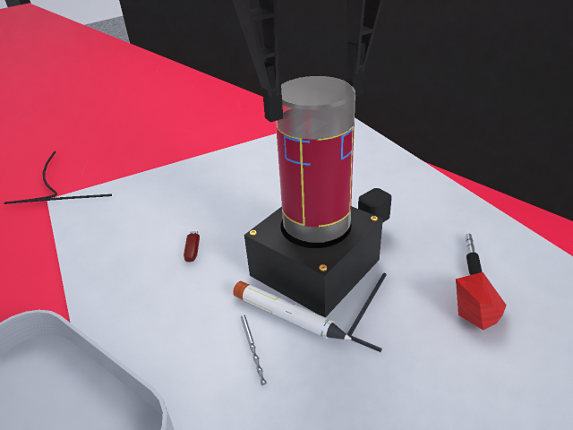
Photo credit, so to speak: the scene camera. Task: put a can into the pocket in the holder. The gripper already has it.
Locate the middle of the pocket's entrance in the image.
(315, 225)
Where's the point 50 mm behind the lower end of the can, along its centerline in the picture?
(315, 171)
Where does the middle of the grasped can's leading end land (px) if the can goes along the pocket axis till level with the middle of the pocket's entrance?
(316, 224)
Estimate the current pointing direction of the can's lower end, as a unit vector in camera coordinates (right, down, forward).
[0.05, 0.80, 0.60]
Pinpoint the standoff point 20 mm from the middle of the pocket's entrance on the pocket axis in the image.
(315, 205)
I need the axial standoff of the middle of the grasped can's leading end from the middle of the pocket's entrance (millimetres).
3 mm
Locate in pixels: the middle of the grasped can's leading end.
(316, 222)
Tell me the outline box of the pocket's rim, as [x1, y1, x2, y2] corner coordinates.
[280, 204, 351, 248]
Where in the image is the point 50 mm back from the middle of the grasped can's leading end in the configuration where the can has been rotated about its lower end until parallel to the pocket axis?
(315, 171)
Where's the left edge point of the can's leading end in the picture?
(285, 223)
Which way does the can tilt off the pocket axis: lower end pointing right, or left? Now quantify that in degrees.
0.0°
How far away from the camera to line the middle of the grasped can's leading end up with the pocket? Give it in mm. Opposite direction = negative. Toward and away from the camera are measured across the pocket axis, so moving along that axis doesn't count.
0
